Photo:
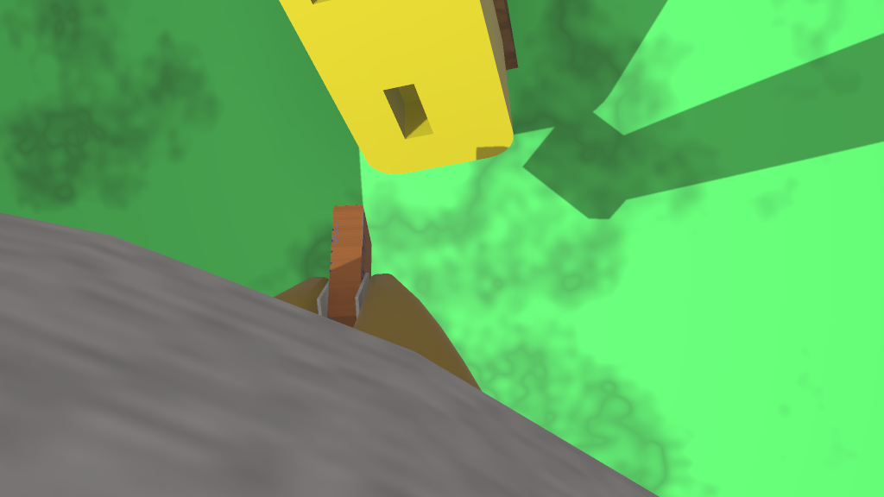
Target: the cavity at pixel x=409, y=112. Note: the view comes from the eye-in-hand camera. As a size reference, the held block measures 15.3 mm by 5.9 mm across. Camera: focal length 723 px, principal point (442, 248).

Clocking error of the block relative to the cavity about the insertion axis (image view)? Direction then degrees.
CW 12 deg
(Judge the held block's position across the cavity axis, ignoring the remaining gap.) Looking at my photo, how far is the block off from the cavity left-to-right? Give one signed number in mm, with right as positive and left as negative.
-11 mm
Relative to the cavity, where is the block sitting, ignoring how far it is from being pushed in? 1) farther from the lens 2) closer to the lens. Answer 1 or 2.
1
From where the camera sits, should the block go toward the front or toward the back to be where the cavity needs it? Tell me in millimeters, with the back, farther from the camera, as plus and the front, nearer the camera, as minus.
-9 mm
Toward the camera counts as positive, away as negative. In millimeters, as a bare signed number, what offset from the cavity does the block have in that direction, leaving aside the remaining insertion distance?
-9
